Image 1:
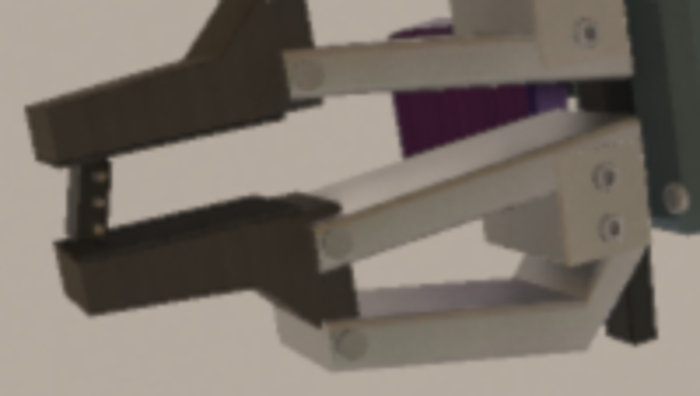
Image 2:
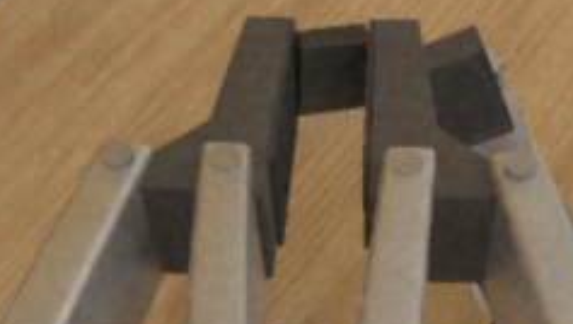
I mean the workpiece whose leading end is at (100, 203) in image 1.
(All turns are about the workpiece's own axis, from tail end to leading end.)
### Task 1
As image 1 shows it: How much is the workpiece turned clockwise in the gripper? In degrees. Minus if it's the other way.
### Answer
16
